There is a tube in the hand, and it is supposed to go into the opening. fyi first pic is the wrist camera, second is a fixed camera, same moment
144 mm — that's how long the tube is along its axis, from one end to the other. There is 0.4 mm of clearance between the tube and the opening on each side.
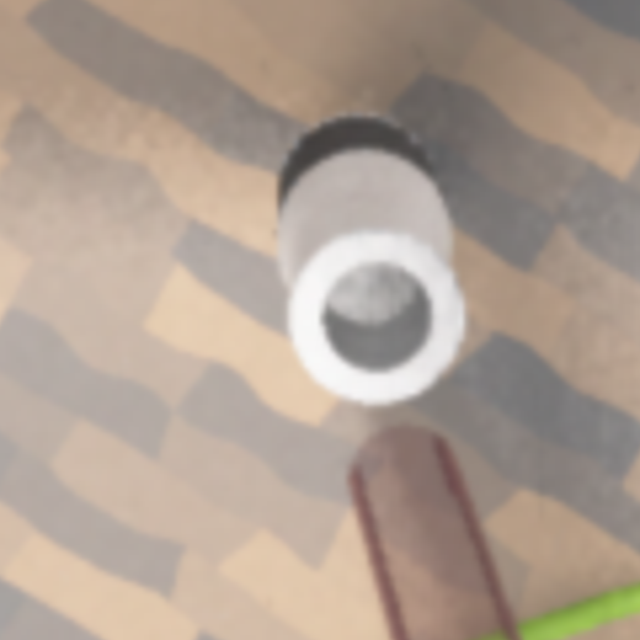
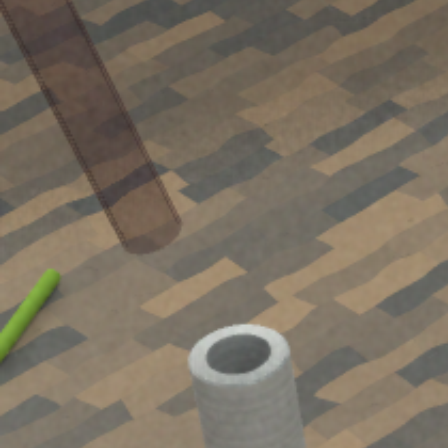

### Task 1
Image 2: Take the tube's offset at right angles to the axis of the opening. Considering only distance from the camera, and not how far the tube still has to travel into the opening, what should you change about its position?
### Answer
Move it closer to the camera
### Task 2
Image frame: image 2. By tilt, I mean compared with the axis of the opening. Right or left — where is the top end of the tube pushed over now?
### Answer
It is pushed over to the left.
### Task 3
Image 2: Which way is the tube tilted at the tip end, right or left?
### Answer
Right
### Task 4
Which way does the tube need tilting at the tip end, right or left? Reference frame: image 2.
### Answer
Left
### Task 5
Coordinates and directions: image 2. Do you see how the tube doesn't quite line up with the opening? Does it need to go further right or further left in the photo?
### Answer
It needs to go further right.
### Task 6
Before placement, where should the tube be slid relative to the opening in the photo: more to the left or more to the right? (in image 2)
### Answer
It should be slid more to the right.
